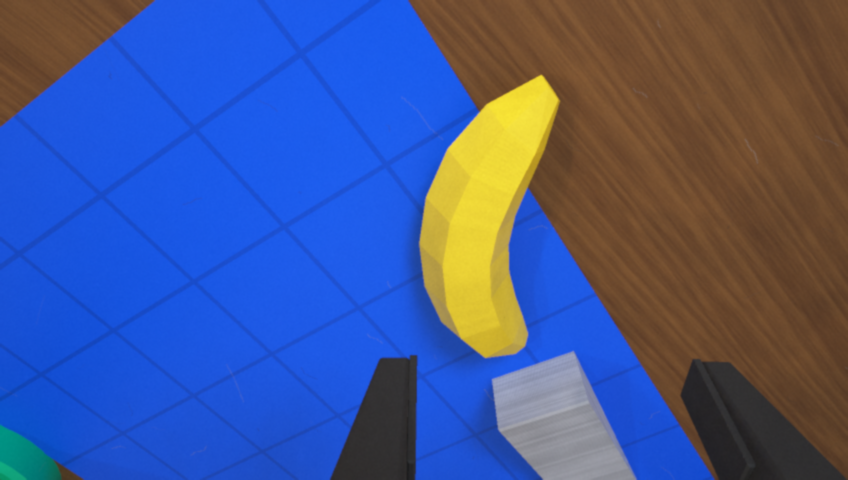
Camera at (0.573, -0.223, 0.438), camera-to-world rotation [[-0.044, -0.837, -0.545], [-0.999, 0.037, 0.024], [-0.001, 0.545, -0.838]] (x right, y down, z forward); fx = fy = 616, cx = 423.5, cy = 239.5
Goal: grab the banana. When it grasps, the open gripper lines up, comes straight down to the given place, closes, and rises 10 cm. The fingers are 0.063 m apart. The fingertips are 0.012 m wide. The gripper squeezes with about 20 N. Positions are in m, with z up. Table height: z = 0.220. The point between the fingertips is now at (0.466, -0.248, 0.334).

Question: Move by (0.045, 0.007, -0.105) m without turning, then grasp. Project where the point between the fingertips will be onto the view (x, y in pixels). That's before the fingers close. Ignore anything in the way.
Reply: (485, 52)

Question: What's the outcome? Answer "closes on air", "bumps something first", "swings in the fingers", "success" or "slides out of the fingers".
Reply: closes on air

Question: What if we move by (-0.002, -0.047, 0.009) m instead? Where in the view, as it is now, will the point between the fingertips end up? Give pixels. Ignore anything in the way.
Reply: (769, 403)

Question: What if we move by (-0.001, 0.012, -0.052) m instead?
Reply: (484, 256)
